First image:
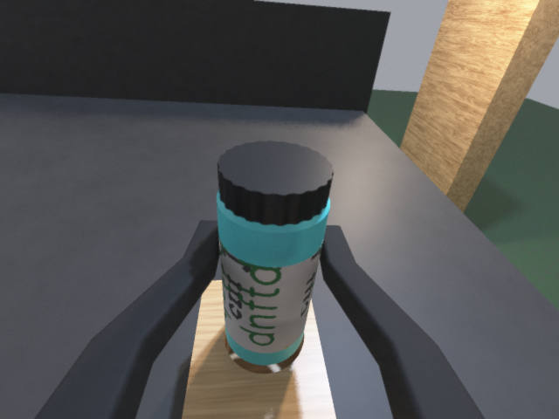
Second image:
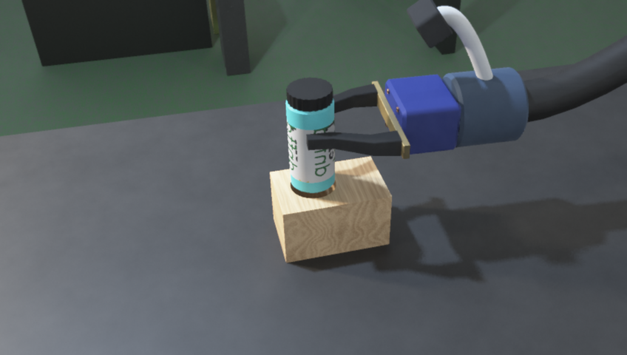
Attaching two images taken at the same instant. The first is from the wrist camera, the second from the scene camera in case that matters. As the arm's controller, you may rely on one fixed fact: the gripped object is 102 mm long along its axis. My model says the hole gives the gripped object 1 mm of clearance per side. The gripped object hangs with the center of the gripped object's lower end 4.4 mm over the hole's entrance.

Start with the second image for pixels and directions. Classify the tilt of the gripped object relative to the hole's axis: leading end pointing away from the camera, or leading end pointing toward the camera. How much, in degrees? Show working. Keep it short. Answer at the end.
If it were straight, the gripped object would be seen about 53° from end-on
It's seen about 53° from end-on
Its top leans 53 - 53 = 0°
=> 0°
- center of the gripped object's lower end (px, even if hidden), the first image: (264, 327)
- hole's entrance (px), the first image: (264, 331)
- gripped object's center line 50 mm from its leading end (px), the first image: (269, 265)
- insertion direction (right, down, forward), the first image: [-0.07, 0.82, 0.57]
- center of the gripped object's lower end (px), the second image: (312, 180)
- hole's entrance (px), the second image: (313, 184)
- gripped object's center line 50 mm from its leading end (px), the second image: (311, 137)
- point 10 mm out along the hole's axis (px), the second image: (312, 175)
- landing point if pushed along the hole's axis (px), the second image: (313, 184)
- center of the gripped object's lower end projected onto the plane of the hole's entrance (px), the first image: (264, 331)
